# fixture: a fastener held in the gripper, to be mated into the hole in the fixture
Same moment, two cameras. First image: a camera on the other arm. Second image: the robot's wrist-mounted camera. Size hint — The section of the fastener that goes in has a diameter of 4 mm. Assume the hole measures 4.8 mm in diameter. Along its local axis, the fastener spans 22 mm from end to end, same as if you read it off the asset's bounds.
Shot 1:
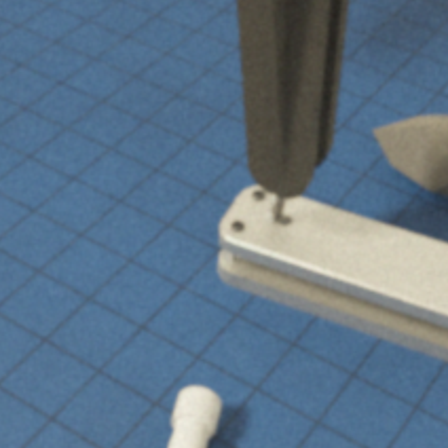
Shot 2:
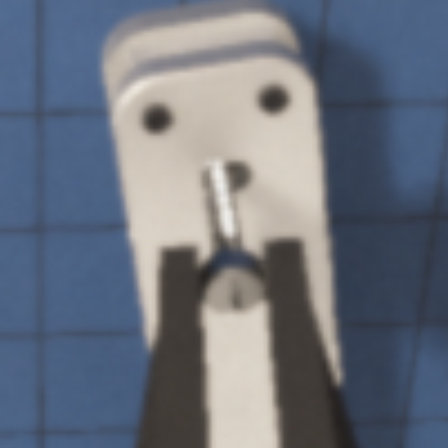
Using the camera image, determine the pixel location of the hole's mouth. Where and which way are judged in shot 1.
(284, 220)
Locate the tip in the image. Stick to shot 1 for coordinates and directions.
(274, 218)
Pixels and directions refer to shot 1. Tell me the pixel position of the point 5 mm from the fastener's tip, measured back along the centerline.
(277, 206)
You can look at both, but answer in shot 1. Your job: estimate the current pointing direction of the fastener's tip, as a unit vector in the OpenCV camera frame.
[-0.14, 0.56, 0.81]
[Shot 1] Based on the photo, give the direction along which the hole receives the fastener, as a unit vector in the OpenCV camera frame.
[-0.04, 0.64, 0.77]
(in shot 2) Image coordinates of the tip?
(214, 173)
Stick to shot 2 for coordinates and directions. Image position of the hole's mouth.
(234, 176)
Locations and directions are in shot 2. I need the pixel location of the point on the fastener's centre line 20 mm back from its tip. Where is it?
(232, 280)
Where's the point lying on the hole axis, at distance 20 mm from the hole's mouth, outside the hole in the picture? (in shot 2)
(258, 264)
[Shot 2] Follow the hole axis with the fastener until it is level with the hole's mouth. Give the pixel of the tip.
(212, 166)
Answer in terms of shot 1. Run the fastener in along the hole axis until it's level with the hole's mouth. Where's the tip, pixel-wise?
(274, 223)
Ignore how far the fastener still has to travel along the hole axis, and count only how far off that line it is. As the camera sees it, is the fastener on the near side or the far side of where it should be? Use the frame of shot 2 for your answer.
the near side
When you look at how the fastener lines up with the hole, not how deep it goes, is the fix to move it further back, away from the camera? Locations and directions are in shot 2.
Yes
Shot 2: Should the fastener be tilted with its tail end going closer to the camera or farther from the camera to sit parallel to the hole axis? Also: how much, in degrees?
closer, 7 degrees
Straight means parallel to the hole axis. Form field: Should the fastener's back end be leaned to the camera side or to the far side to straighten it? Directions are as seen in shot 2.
The back end should be leaned 7° to the camera side.
